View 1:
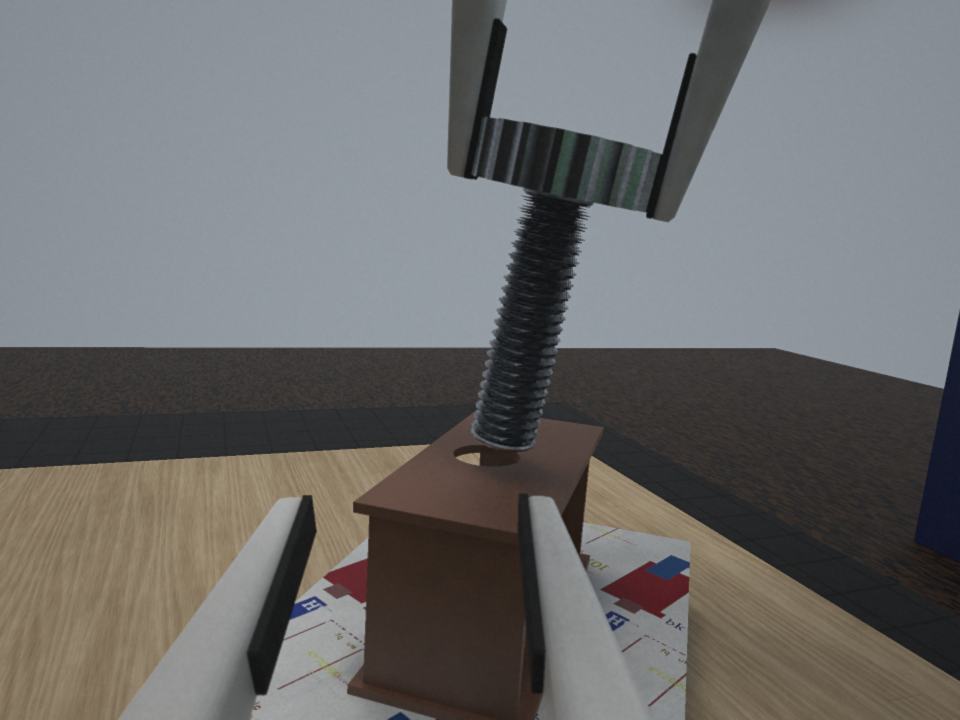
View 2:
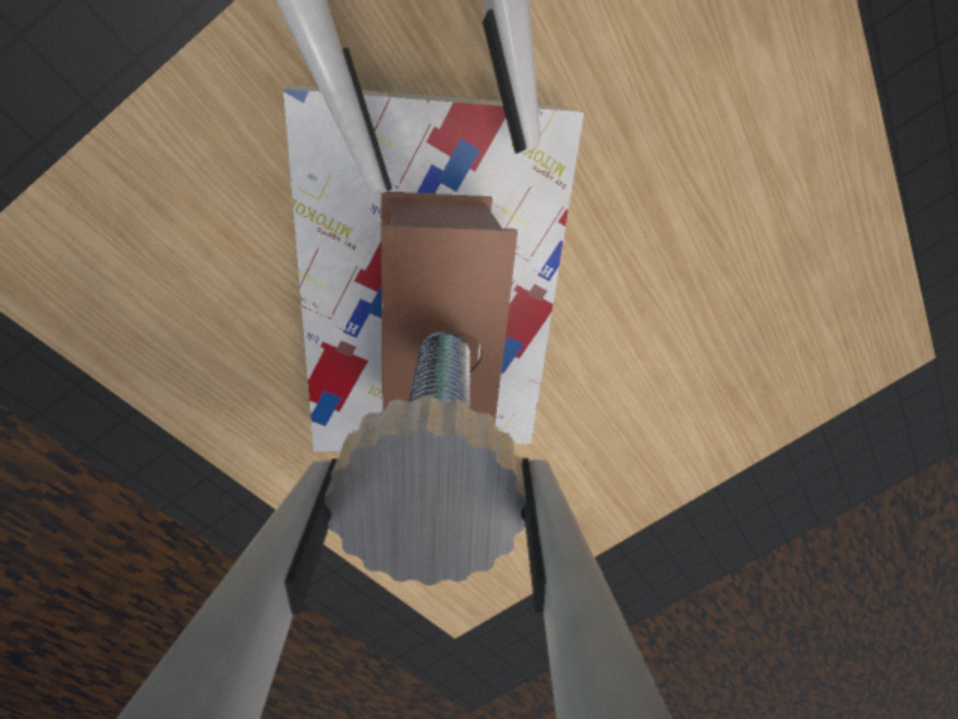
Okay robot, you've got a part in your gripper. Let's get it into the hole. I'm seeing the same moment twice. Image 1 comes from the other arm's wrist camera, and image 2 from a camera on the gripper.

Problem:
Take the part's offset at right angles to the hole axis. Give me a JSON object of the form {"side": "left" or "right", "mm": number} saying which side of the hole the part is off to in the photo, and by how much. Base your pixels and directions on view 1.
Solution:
{"side": "right", "mm": 4.3}
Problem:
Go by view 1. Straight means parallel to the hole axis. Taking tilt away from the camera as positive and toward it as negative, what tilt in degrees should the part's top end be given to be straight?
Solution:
+5°
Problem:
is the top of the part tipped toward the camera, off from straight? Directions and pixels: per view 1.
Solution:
yes
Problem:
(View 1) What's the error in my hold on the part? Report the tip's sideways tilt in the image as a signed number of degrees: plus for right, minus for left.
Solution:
-8°
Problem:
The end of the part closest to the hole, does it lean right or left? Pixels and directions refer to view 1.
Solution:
It leans left.
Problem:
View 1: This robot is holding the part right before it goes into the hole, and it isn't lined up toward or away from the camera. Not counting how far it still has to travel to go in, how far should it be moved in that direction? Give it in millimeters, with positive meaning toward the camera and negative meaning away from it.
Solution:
-6.3 mm
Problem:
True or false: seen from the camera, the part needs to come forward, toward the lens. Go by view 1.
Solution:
False
